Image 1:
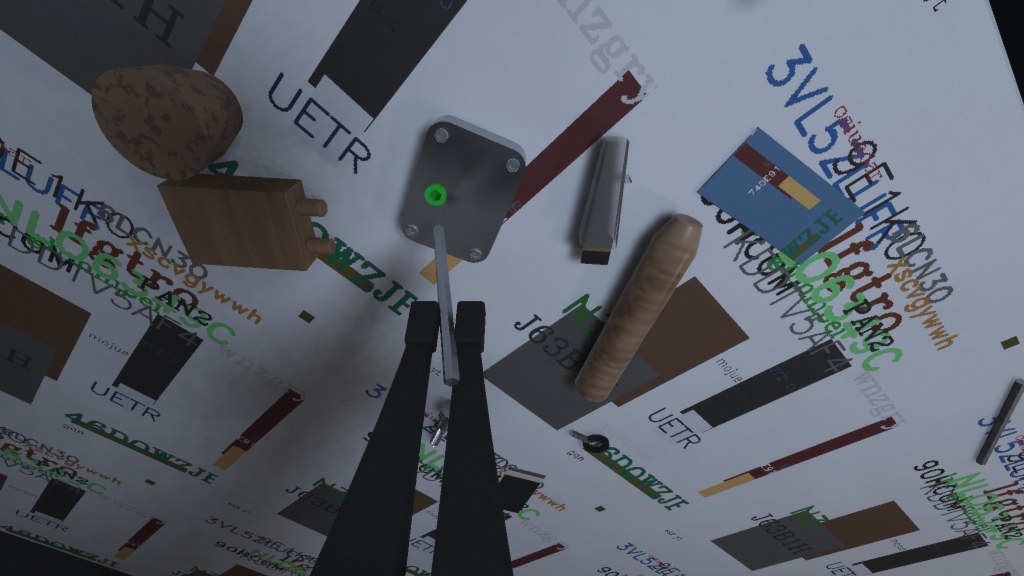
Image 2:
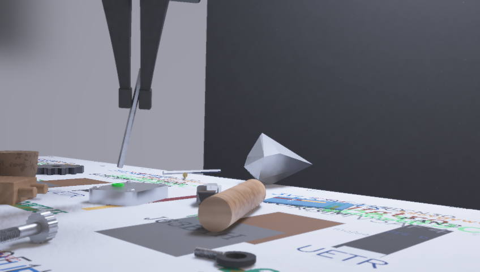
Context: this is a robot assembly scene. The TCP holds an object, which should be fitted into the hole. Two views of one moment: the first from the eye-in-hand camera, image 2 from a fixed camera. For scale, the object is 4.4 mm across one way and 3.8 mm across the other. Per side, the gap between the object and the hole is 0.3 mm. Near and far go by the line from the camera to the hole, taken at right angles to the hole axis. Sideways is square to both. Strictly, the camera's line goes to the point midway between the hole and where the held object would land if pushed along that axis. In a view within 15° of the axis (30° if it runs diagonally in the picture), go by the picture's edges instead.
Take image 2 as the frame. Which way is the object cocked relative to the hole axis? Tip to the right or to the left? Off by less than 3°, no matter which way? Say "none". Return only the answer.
left
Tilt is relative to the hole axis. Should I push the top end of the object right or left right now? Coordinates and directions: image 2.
Left
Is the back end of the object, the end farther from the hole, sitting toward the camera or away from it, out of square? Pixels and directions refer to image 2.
Toward the camera
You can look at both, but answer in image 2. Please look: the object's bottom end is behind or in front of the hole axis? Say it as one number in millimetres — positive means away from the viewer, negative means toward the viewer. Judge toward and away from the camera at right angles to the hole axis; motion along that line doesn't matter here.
-9
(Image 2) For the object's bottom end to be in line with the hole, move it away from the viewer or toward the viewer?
away
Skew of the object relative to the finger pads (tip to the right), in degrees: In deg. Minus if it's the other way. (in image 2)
-11
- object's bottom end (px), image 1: (438, 228)
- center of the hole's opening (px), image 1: (435, 195)
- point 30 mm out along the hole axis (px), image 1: (418, 230)
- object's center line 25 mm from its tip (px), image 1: (441, 268)
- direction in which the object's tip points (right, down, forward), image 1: [-0.16, -0.65, 0.74]
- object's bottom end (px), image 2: (119, 167)
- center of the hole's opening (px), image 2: (117, 183)
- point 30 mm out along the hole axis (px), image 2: (118, 143)
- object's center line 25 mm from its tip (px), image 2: (127, 134)
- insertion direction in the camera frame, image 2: [-0.02, 1.00, 0.02]
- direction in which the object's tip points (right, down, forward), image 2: [-0.25, 0.96, 0.12]
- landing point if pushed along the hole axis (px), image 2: (119, 185)
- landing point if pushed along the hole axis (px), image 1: (444, 214)
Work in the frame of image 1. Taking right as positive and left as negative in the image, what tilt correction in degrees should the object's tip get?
14°
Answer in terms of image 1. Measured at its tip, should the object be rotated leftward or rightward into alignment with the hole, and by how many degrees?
Rightward, 14°
